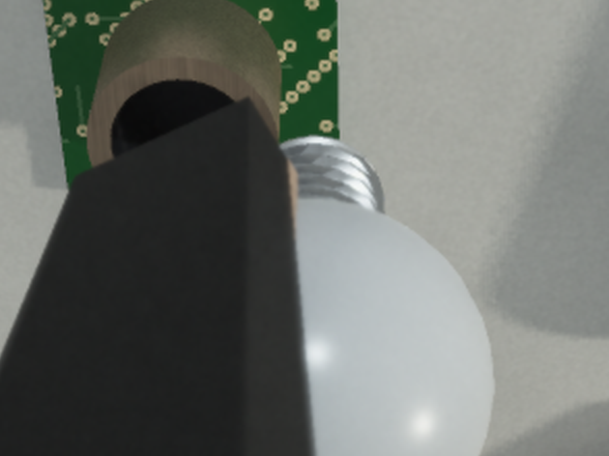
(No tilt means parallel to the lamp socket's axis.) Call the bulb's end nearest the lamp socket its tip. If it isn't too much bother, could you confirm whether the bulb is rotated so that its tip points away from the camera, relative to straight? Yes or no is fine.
Yes
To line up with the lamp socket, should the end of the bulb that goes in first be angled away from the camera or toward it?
toward
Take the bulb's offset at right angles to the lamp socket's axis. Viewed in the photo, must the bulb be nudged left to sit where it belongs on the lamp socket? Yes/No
Yes
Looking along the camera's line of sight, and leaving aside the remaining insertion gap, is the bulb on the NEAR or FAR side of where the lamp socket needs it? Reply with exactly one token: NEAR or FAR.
FAR
